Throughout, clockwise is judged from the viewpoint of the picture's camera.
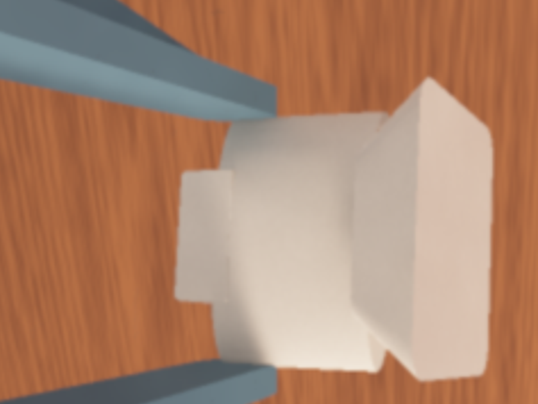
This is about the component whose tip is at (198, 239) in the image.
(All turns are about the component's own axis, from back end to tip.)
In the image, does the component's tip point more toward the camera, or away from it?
away
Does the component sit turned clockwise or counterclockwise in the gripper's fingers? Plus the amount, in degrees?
6 deg clockwise
